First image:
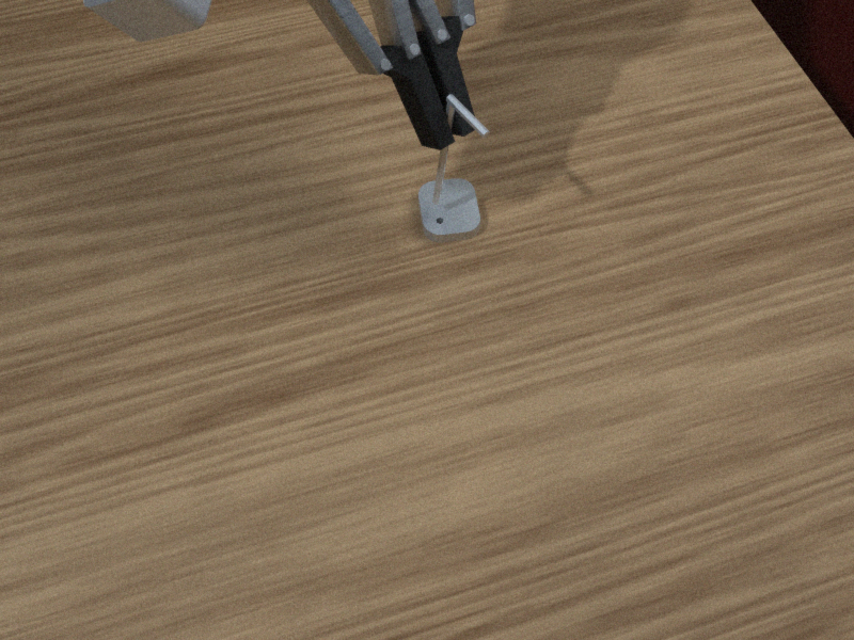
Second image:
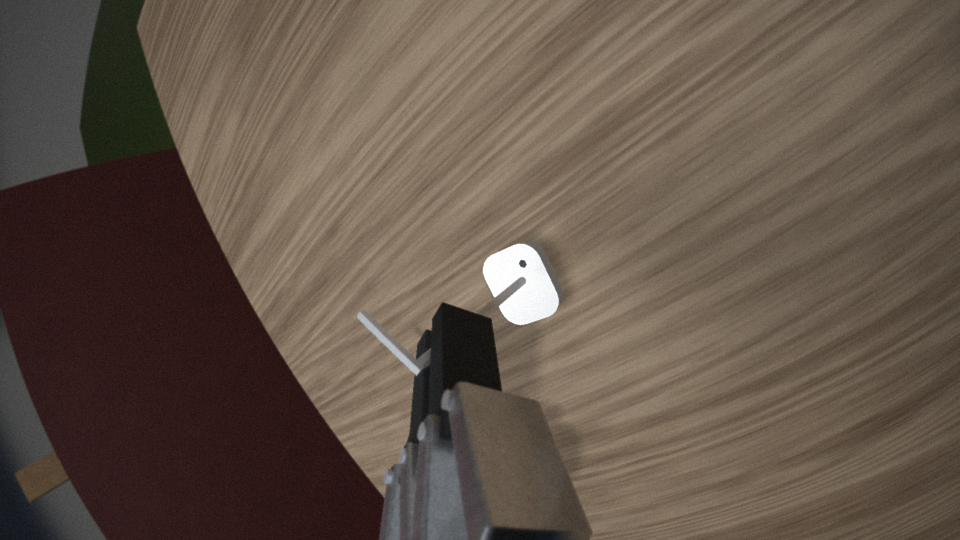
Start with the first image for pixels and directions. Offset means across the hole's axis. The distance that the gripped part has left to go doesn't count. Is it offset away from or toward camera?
Away
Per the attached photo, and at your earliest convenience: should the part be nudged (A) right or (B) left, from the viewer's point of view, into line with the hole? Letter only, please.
A
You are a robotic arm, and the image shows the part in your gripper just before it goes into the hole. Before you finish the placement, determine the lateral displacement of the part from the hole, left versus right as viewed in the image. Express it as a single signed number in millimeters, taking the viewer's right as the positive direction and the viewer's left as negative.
-2 mm
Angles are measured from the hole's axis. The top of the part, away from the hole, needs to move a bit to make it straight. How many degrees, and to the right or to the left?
5° to the left
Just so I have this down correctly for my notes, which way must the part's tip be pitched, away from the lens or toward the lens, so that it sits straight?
Away
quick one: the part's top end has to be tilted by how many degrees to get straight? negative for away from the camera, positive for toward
+2°
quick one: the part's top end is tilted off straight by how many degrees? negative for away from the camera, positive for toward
-2°
